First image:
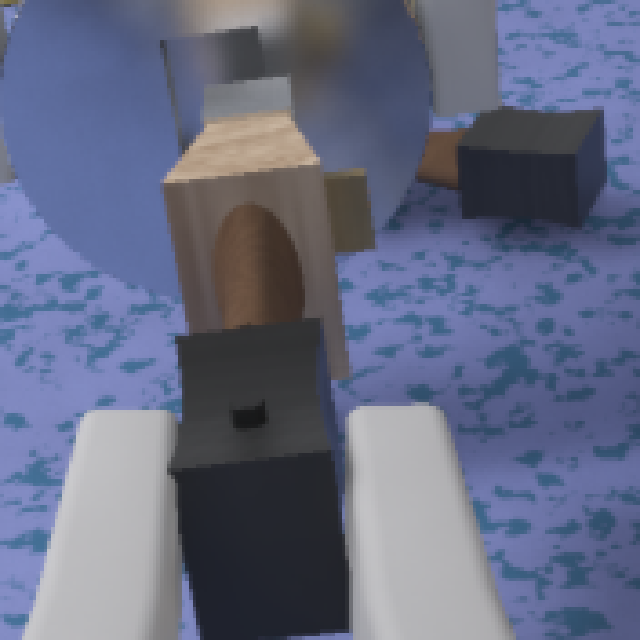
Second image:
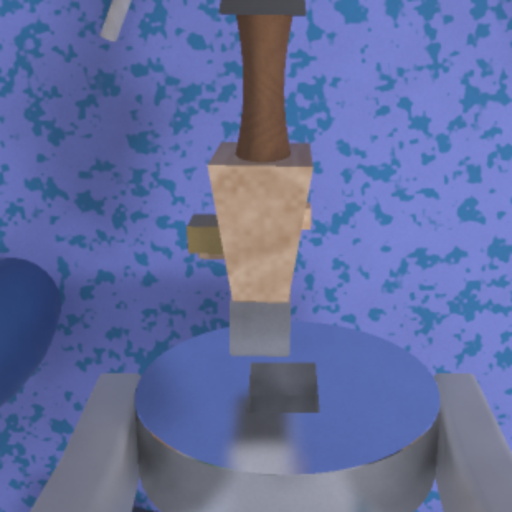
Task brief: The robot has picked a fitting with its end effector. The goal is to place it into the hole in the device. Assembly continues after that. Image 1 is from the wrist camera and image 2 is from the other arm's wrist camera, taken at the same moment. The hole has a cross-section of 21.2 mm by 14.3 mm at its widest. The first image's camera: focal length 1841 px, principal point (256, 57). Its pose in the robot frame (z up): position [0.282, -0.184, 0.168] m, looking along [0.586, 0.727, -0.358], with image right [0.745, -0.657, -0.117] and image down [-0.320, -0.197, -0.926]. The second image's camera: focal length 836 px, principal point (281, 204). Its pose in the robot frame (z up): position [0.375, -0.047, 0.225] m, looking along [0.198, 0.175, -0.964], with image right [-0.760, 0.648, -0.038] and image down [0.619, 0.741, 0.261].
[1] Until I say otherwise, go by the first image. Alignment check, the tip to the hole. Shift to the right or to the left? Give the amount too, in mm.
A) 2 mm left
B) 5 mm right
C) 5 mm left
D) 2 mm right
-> C
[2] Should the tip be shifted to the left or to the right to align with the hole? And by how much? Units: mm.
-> 5 mm left
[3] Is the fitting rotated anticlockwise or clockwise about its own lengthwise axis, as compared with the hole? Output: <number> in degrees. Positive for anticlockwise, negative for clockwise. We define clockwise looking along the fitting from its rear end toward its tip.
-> -1
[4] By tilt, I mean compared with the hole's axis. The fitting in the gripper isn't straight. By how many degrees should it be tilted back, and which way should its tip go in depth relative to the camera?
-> 5°, tip away from the camera
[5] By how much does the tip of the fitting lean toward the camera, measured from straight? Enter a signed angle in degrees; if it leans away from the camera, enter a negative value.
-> 5°
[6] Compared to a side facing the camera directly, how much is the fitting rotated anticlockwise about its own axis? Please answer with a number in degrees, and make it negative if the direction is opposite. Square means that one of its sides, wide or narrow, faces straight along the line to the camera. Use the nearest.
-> 7
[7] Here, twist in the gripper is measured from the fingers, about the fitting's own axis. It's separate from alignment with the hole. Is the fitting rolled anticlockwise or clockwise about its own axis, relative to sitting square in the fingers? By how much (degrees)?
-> 8 degrees anticlockwise
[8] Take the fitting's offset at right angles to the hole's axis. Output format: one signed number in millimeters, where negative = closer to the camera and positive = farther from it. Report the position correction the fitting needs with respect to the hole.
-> -2
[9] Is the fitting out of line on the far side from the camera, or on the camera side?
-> On the far side from the camera, 2 mm.
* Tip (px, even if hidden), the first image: (255, 138)
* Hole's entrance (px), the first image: (220, 101)
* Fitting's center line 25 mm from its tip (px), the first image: (257, 226)
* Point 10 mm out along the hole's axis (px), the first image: (220, 127)
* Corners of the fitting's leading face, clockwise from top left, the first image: (206, 87), (286, 76), (303, 189), (225, 199)
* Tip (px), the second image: (261, 339)
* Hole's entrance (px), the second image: (283, 386)
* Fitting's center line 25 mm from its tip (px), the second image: (262, 222)
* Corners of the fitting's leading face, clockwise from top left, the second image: (236, 323), (288, 324), (288, 356), (231, 355)
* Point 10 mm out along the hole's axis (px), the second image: (283, 342)
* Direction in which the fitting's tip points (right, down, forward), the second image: [-0.01, 0.98, 0.21]
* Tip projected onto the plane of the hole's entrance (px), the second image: (261, 379)
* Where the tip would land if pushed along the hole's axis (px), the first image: (254, 115)
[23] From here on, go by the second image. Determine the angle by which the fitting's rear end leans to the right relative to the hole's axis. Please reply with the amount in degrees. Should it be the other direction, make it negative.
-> 1
